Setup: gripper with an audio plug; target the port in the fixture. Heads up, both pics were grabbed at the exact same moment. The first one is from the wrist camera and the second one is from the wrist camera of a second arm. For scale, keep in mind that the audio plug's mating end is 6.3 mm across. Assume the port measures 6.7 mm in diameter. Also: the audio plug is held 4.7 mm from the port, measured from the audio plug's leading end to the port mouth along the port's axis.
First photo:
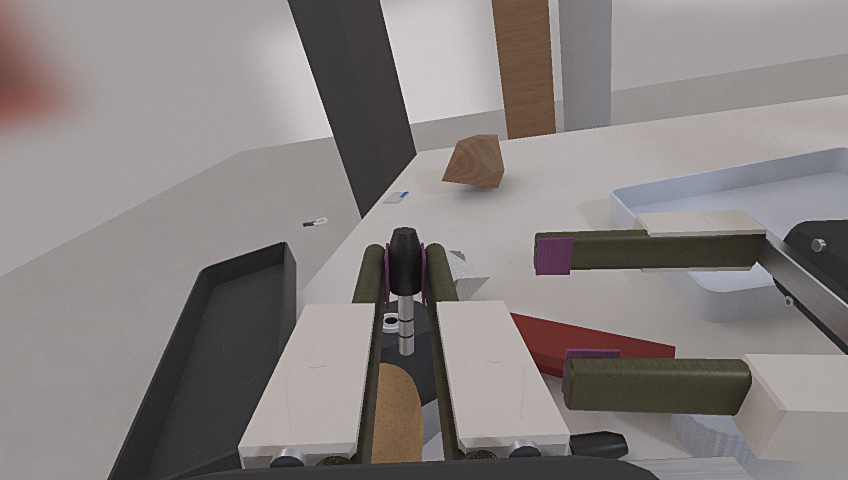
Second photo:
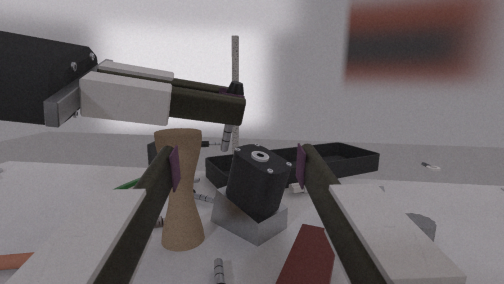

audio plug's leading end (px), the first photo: (406, 352)
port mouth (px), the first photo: (391, 320)
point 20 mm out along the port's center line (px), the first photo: (390, 285)
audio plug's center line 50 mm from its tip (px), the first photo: (404, 241)
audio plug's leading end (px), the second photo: (223, 150)
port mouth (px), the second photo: (260, 155)
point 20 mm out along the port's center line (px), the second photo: (265, 133)
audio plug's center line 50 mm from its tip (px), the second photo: (236, 88)
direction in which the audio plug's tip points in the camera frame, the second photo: [-0.21, 0.89, 0.39]
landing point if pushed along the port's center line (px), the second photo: (222, 155)
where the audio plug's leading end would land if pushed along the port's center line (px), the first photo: (406, 361)
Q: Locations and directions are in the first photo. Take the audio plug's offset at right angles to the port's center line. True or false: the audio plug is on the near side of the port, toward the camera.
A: True
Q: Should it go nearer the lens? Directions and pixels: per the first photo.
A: No
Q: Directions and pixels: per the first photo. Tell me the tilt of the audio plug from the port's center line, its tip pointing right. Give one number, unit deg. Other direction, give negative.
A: 0
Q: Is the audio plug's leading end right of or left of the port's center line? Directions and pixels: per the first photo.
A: right
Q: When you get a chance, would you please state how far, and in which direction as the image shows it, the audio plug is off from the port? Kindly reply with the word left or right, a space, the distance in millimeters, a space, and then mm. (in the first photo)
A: right 6.7 mm
